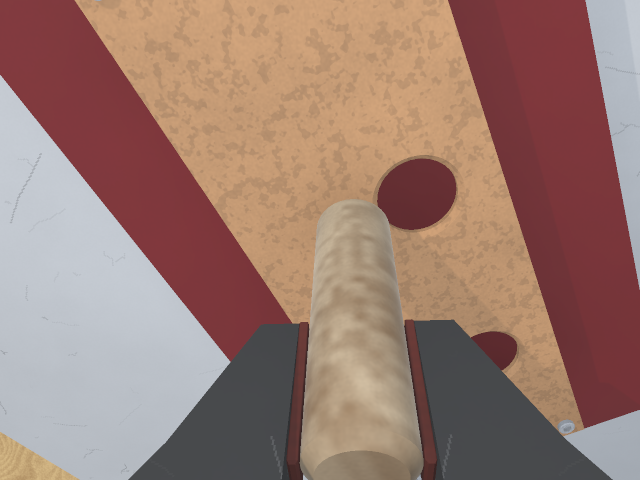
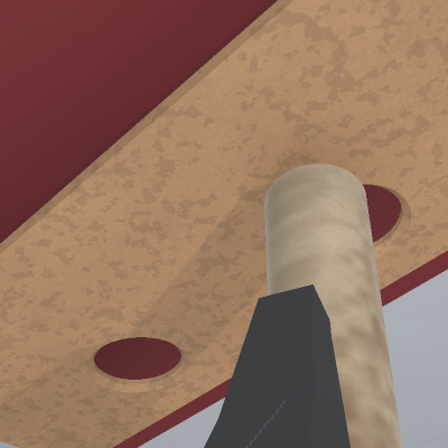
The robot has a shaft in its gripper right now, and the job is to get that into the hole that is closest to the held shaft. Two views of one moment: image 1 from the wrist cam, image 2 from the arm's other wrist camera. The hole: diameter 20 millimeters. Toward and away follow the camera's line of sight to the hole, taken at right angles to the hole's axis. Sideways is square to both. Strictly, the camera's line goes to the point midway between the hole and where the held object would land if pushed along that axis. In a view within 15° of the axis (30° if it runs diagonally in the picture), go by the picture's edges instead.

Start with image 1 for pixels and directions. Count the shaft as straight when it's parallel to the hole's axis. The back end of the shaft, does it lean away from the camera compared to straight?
Yes

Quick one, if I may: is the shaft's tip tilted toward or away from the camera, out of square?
Toward
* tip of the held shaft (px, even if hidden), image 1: (352, 226)
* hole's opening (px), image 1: (418, 199)
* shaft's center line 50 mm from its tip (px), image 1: (358, 400)
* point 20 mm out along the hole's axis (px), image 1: (440, 240)
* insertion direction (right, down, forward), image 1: [-0.05, -0.50, 0.86]
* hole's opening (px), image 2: (351, 227)
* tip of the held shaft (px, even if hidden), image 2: (314, 195)
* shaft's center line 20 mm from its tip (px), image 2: (322, 282)
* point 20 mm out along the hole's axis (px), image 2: (372, 312)
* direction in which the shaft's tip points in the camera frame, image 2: [0.00, -0.79, 0.62]
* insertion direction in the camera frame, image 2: [-0.10, -0.82, 0.56]
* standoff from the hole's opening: 4.9 mm
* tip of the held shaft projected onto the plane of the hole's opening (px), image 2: (310, 174)
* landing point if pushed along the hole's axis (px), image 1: (350, 216)

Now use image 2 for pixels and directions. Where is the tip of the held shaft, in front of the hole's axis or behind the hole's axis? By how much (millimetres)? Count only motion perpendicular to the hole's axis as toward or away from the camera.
in front, 16.4 mm

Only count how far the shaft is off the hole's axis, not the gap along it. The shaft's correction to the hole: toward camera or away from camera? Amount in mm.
Away from camera, 16.4 mm.
